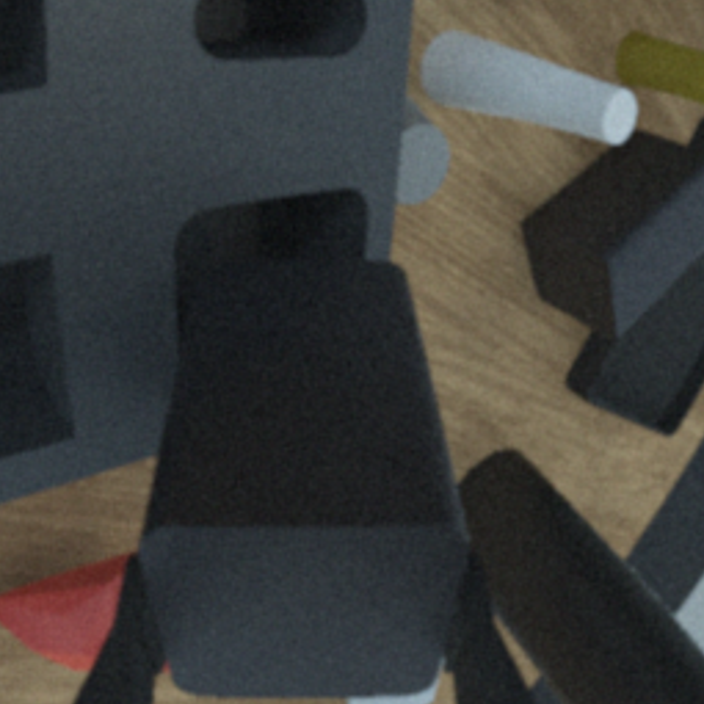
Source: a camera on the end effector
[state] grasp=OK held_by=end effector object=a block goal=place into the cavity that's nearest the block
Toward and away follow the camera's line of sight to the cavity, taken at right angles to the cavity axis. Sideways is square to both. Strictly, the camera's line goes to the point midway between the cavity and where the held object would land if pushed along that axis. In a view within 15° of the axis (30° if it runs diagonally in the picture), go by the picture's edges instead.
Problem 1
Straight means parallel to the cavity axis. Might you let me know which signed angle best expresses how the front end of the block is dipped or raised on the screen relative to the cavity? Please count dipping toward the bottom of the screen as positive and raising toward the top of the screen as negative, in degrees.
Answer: -25°

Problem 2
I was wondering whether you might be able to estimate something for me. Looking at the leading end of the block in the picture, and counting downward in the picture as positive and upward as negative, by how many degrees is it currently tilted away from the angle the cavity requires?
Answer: -25°

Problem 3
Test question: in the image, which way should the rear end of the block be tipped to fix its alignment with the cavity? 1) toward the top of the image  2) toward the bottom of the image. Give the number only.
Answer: 1

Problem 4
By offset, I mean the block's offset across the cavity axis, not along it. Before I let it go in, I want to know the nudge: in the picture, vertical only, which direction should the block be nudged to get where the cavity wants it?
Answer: Up

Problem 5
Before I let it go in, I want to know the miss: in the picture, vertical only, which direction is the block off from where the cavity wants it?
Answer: Down

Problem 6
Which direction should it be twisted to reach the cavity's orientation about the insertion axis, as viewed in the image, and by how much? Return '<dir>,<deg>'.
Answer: clockwise,4

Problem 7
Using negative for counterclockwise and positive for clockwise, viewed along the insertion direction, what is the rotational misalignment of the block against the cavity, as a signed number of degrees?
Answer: -4°

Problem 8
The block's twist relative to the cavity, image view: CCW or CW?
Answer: CCW

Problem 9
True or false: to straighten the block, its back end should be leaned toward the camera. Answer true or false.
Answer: false

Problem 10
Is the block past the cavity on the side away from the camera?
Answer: Yes
